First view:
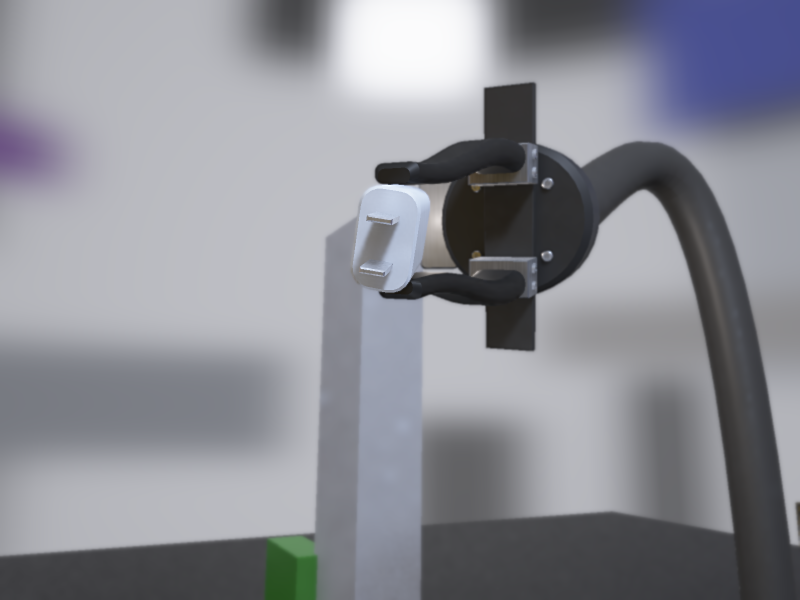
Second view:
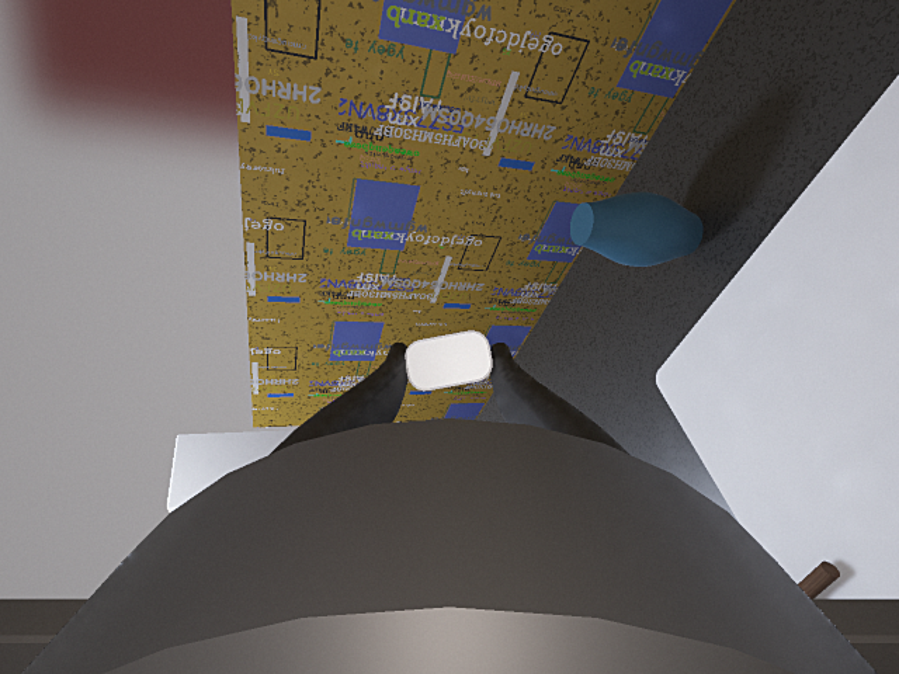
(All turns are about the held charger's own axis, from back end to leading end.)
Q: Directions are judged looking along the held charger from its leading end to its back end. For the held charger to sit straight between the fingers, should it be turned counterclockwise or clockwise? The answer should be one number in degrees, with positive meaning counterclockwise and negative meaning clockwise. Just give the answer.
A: 10
